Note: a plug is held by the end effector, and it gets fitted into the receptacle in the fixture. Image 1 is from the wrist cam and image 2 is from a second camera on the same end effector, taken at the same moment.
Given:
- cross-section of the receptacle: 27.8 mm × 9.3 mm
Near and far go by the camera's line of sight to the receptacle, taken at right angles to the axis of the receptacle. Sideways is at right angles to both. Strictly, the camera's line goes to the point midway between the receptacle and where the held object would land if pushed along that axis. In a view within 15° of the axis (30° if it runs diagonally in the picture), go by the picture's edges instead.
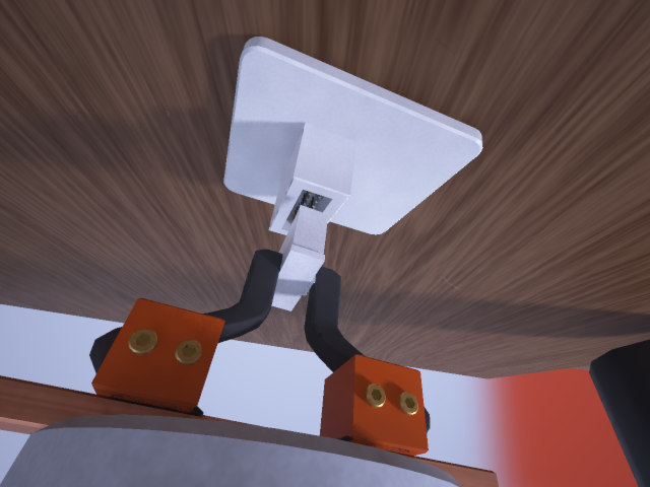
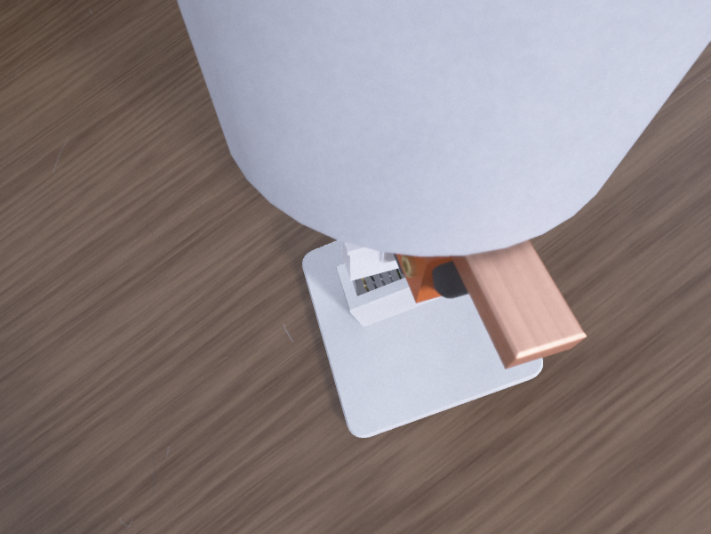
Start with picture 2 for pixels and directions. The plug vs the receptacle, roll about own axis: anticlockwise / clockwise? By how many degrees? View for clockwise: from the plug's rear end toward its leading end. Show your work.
Across its leading end, its midline runs from (346, 269) to (428, 248)
Matched to the receptacle, that would run from (346, 269) to (428, 248)
So it's rolled about 0°
Answer: 0°

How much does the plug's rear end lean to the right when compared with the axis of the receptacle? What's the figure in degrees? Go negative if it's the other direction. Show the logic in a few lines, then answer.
Leading end at (388, 258)
10 mm back along its center line: (390, 241)
If it were straight, that would be at (382, 245)
The difference has a component of 9.0 px to the right
At about 3.41 px/mm, that's 9.0 / 3.41 = 2.6 mm
Its rear end leans asin(2.6 / 10) = 15° that way, so its leading end points to the left
Answer: 15

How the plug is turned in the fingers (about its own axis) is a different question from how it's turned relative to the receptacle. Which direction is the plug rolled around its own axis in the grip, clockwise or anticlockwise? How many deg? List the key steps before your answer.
Across its leading end, its midline runs from (346, 269) to (428, 248)
Square in the fingers, that would run from (346, 269) to (428, 248)
So it's rolled about 0°
Answer: 0°

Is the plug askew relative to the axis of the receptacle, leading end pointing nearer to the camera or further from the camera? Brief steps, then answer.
Leading end at (388, 258)
10 mm back along its center line: (390, 241)
If it were straight, that would be at (382, 245)
The difference has a component of 1.2 px further from the camera
At about 3.04 px/mm, that's 1.2 / 3.04 = 0.4 mm
Its rear end leans asin(0.4 / 10) = 2° that way, so its leading end points nearer to the camera
Answer: Nearer

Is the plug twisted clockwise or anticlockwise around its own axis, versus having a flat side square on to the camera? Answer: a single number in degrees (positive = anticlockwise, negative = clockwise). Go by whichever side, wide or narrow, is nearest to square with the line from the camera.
25

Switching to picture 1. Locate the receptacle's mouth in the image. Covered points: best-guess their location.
(304, 215)

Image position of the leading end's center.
(300, 237)

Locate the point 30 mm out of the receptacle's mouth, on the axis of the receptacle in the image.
(287, 304)

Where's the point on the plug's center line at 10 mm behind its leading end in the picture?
(295, 262)

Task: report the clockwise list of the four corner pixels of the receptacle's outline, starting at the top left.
(302, 189), (332, 199), (305, 236), (281, 229)

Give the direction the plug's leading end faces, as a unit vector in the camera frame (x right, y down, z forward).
[0.09, -0.74, 0.66]

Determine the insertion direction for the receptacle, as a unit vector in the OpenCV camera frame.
[0.14, -0.89, 0.44]

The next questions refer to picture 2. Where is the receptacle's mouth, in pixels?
(391, 268)

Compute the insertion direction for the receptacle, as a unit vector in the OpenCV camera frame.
[0.23, 0.38, 0.90]

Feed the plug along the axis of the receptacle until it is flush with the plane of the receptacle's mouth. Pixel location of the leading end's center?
(392, 268)

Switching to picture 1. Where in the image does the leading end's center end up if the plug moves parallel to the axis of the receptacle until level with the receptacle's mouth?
(304, 215)
